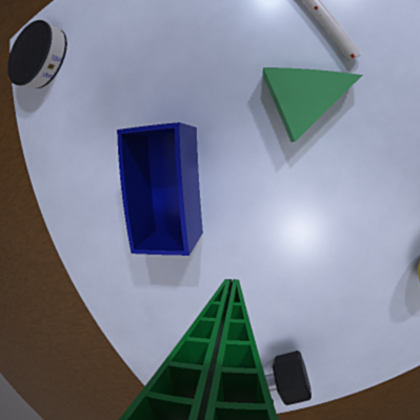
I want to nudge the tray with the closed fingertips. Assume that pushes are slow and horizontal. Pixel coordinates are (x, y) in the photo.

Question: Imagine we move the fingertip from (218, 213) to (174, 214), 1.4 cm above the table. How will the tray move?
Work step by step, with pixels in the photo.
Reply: In the photo, it goes mostly left.
The center of mass is at (164, 186). Projected to the push's height, it's at (168, 184).
The push's line passes below the center of mass.
Pushing left, below the center of mass, turns it clockwise.
Answer: It slides, and turns clockwise by about 25° (seen from above).
